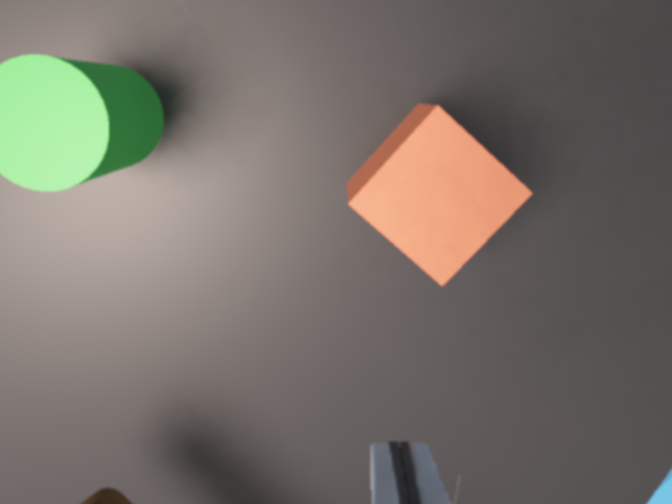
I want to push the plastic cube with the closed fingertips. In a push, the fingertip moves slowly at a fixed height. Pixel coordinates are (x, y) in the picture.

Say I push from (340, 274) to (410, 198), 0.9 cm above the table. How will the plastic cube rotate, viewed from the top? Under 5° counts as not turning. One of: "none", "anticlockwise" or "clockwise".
none
